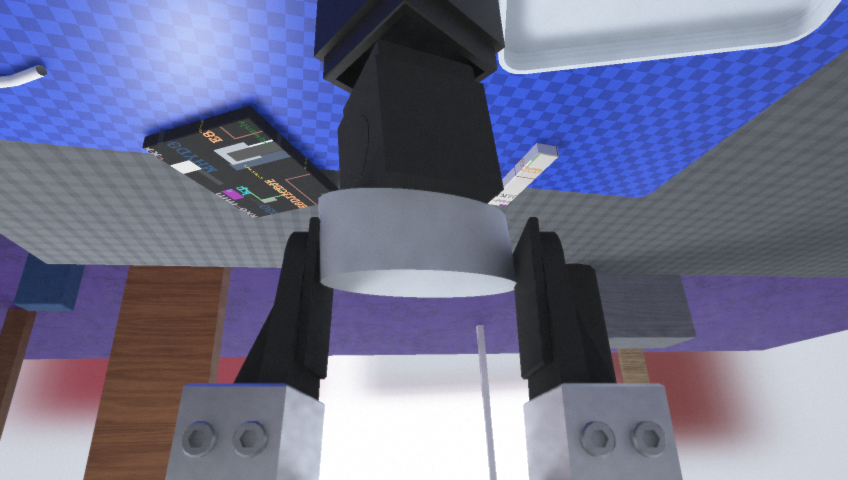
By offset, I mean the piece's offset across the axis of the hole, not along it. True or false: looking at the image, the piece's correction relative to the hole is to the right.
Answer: True

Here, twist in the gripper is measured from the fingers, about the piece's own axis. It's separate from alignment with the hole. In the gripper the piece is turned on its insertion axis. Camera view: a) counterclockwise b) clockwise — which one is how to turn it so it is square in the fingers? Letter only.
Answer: a

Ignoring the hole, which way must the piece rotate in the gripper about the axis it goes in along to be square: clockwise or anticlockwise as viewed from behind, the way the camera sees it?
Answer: anticlockwise

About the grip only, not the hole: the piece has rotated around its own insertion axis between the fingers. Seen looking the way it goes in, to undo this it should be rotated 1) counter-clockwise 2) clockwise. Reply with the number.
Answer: 1

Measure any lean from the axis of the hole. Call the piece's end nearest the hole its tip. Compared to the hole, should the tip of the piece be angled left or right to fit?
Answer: Right.

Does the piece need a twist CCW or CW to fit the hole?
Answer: It needs a 17.2° twist CW.

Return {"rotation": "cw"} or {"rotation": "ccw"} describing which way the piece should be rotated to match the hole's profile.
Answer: {"rotation": "cw"}

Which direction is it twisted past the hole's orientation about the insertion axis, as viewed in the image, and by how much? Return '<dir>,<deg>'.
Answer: counterclockwise,17.2

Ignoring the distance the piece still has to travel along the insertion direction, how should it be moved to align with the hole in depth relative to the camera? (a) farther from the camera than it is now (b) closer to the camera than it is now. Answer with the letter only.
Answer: b
